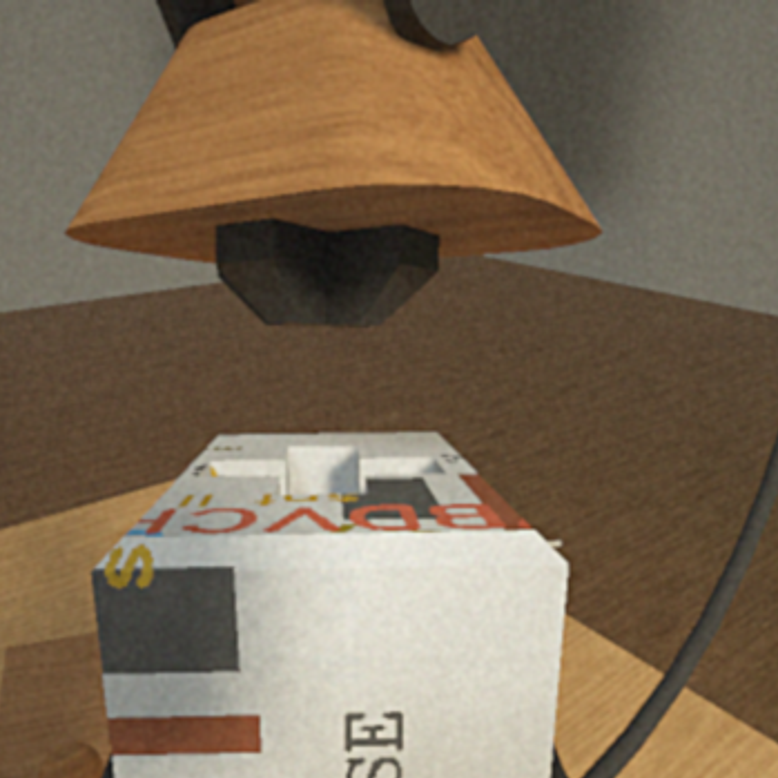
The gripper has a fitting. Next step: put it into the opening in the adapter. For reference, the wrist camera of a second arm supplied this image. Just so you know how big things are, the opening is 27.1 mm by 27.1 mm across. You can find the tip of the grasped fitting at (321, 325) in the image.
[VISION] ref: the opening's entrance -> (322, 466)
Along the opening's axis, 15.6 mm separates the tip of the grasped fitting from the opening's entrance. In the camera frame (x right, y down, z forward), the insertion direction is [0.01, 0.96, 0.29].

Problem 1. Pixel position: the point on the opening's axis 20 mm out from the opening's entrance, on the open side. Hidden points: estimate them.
(318, 282)
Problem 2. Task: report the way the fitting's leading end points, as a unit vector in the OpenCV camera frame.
[-0.02, 0.97, 0.25]
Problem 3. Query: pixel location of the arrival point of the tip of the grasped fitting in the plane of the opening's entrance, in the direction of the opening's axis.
(323, 456)
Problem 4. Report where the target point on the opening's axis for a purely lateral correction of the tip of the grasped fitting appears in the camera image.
(319, 325)
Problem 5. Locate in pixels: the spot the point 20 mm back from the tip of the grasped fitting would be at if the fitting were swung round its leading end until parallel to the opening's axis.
(318, 134)
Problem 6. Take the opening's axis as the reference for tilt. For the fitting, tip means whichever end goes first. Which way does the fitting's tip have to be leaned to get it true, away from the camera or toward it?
Away
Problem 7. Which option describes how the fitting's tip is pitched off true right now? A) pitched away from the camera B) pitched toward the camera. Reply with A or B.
B
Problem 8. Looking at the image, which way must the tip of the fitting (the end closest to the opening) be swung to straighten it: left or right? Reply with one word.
right
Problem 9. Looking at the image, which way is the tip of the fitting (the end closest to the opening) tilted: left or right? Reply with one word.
left
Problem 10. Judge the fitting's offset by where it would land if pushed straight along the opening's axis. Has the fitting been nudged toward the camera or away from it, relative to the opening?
Away from it
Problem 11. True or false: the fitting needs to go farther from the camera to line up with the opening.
False
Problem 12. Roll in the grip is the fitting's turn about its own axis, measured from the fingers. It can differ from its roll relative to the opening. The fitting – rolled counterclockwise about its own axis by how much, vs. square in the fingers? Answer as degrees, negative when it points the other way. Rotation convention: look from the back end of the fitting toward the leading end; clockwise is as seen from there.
23
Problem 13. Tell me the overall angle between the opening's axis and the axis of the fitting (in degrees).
3
